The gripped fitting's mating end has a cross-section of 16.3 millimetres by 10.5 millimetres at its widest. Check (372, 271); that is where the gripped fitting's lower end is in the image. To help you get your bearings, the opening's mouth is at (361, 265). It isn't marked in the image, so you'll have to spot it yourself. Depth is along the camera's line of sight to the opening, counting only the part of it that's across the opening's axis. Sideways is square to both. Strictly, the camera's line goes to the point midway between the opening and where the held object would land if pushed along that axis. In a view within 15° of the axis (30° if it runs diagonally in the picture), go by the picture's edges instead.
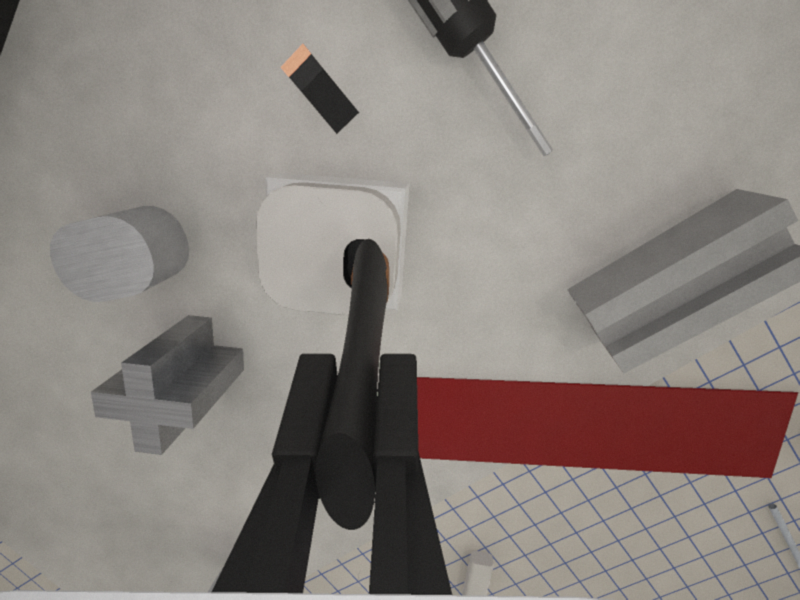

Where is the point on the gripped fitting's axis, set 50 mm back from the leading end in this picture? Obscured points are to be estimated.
(357, 390)
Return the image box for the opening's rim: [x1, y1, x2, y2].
[343, 239, 379, 290]
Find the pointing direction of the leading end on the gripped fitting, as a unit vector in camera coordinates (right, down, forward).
[0.02, -0.57, 0.82]
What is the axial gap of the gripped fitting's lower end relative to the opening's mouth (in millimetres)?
5.2 mm
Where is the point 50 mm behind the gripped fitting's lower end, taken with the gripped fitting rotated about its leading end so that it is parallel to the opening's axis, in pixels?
(335, 339)
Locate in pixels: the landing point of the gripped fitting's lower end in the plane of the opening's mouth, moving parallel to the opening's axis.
(374, 266)
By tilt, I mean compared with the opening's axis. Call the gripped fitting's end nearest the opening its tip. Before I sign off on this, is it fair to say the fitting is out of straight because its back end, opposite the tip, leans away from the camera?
Yes
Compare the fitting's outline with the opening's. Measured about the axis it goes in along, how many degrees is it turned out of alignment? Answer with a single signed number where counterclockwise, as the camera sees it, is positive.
+3 degrees
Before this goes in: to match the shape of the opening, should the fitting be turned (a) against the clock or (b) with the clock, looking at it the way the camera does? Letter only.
b
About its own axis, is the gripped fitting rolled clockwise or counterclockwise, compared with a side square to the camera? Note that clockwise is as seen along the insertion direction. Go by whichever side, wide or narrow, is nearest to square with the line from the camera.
Counterclockwise
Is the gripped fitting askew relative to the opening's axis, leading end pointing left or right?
Left
